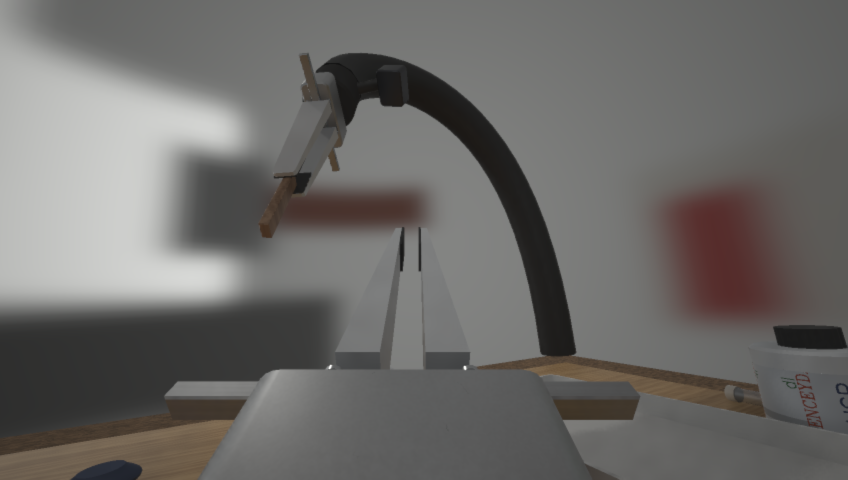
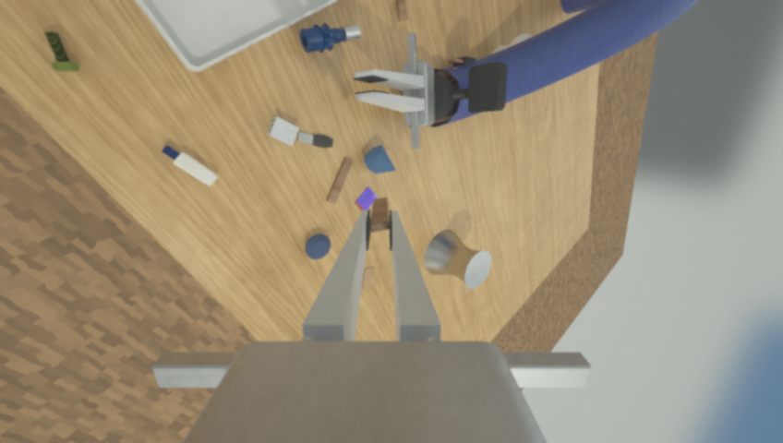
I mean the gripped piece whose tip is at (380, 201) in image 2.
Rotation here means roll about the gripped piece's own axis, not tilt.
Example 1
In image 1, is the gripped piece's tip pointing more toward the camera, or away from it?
Toward
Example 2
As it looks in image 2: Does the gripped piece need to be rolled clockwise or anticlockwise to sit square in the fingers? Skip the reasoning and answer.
Clockwise
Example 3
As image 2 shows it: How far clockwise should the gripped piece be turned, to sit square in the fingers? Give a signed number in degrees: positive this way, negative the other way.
+12.1
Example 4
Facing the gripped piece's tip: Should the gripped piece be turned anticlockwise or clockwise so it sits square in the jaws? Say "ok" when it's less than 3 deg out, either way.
Anticlockwise
